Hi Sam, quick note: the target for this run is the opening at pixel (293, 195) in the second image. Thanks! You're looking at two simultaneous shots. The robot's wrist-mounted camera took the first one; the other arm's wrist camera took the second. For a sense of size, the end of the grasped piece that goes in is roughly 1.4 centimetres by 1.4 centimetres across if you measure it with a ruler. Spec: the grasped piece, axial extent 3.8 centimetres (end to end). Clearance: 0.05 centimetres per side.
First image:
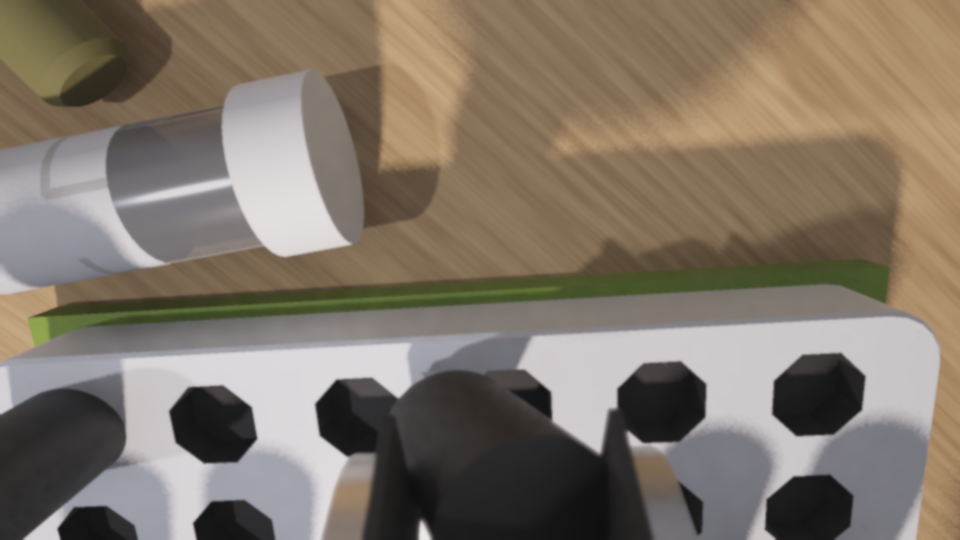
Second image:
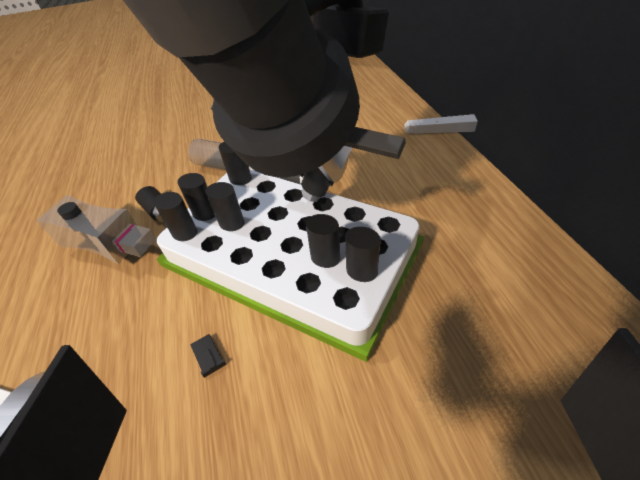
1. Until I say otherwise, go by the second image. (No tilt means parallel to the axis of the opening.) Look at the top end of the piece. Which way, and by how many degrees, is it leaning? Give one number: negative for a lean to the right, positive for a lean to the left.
-21°
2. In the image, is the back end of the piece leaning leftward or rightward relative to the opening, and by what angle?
Rightward, 21°
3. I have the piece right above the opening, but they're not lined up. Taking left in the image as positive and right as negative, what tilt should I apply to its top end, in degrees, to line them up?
21°
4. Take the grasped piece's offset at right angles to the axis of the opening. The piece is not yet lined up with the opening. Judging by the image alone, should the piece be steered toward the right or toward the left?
Toward the left
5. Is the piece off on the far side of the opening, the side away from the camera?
No
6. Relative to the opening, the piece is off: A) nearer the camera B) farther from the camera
A
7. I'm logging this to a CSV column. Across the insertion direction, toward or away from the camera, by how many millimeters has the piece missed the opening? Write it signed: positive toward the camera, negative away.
6.7
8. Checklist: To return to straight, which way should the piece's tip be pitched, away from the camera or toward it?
The tip should be pitched 5° toward the camera.
